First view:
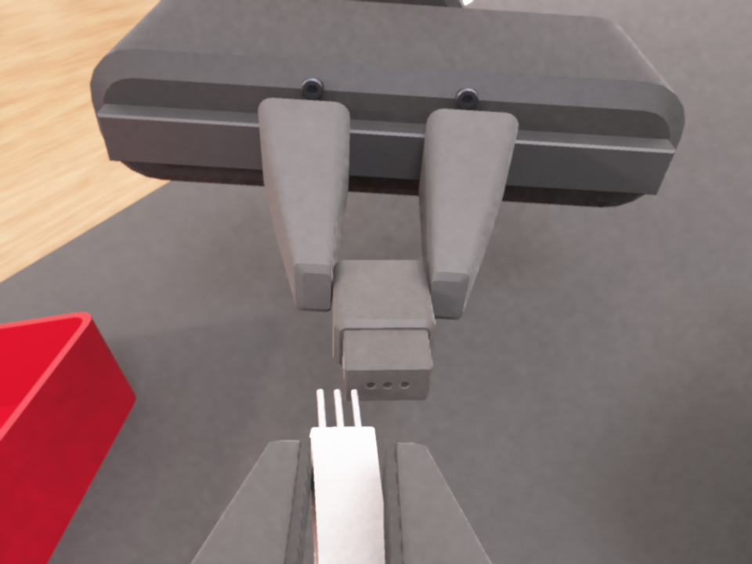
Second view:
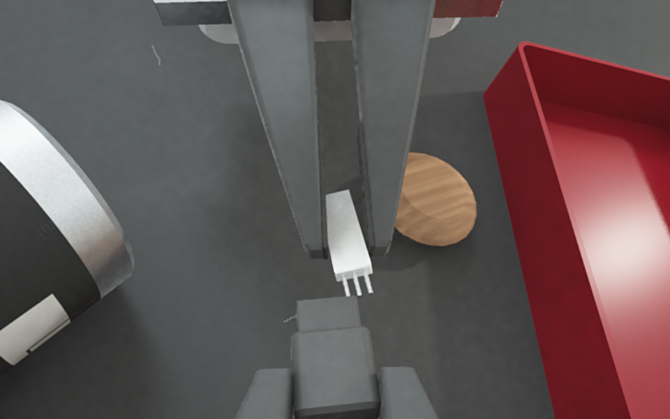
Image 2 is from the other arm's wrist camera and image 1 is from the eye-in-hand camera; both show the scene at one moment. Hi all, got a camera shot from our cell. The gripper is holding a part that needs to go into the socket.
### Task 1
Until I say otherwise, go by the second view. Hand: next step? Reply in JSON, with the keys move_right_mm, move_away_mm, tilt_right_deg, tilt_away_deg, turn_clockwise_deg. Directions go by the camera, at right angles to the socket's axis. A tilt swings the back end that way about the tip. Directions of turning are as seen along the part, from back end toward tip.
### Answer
{"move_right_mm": -7.6, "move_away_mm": 0.0, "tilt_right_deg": 4, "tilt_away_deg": -6, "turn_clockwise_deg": -8}

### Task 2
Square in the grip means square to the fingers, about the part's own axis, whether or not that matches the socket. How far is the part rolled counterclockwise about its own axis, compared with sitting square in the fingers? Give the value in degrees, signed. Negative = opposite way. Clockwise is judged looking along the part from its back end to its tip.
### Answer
-9

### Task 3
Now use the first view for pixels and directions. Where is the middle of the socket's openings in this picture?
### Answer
(387, 385)

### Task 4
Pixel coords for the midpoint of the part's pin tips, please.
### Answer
(337, 391)

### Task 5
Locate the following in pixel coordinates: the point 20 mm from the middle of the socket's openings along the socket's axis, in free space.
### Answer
(399, 511)

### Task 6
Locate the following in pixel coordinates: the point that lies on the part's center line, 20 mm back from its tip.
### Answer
(349, 529)

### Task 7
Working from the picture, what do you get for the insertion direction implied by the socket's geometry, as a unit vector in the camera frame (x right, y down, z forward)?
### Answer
[-0.06, -0.66, 0.75]

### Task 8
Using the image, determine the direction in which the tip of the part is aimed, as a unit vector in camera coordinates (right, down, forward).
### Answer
[-0.12, -0.74, 0.66]

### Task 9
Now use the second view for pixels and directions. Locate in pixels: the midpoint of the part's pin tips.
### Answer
(359, 296)

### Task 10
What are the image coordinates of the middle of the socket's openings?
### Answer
(326, 306)

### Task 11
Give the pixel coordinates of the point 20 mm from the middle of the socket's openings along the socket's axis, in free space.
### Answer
(319, 235)

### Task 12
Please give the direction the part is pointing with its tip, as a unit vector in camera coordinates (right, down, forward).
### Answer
[0.17, 0.66, -0.73]

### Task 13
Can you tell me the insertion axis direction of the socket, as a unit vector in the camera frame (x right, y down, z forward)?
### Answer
[0.10, 0.75, -0.65]

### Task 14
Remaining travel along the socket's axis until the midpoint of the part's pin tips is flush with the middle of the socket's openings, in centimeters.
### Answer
0.14 cm

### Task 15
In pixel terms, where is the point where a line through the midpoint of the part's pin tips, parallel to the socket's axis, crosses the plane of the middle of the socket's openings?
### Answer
(360, 301)

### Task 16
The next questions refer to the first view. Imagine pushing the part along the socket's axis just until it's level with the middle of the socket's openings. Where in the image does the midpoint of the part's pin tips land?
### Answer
(337, 383)

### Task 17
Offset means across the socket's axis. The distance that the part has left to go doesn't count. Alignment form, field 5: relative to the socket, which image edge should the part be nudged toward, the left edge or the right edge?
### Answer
Right edge

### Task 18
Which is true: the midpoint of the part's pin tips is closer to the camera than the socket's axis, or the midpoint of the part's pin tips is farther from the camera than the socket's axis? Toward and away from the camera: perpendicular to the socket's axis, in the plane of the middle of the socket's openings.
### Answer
closer

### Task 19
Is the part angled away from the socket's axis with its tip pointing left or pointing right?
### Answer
left

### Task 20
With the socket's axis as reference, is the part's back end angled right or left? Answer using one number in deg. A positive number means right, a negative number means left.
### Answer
3
